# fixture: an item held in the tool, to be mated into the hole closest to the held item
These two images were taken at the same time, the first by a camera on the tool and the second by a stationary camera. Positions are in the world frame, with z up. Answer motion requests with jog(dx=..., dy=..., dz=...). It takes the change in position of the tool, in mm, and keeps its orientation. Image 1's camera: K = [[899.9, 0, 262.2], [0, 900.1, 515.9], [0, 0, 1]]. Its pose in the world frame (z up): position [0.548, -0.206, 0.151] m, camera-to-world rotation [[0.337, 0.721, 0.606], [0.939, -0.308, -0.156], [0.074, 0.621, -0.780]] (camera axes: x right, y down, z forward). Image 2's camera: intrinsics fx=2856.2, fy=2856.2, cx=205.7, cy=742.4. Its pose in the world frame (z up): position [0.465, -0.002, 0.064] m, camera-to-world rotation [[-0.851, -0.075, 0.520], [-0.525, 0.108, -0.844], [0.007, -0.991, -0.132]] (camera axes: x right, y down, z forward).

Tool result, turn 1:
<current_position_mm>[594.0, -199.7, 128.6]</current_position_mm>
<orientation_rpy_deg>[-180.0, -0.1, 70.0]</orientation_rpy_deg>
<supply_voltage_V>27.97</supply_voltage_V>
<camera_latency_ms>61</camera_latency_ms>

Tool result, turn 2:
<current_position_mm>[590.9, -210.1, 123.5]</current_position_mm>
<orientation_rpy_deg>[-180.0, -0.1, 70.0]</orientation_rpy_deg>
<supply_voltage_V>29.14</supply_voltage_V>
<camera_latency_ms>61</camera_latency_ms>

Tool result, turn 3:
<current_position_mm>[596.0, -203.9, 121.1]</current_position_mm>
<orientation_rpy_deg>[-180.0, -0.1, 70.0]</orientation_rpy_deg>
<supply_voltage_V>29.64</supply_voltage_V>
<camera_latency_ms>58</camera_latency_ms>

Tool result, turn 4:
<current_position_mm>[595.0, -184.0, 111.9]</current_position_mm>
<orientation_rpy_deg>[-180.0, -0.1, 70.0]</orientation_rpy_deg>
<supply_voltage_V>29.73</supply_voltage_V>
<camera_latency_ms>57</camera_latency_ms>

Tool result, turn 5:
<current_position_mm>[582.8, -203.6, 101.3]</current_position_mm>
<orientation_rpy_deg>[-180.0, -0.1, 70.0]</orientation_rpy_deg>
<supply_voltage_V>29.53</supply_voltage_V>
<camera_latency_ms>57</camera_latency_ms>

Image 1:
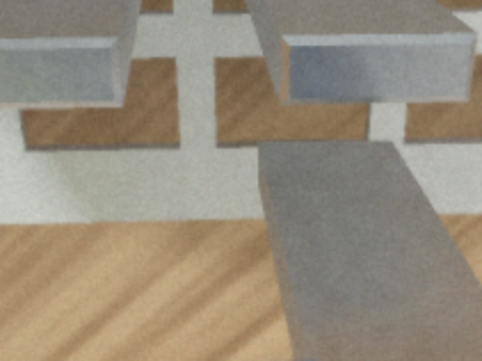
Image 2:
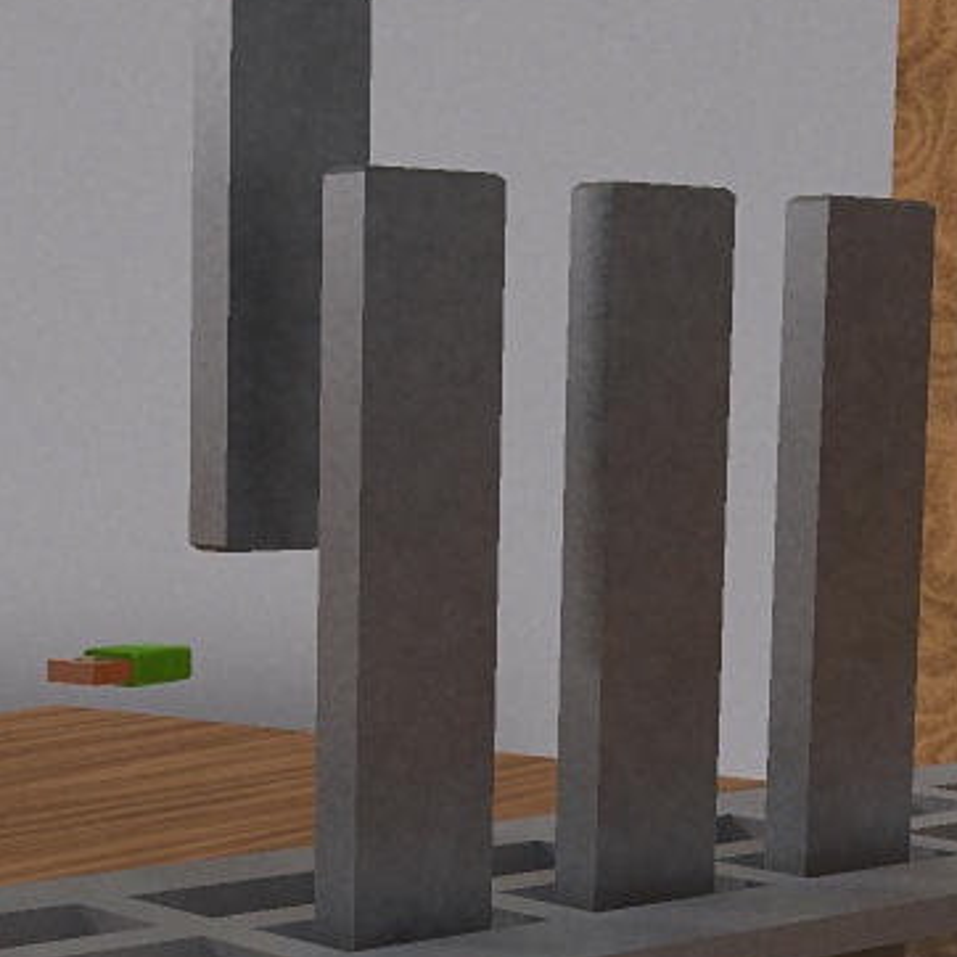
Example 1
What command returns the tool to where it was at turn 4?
jog(dx=12.2, dy=19.6, dz=10.6)
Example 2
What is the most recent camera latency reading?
57 ms
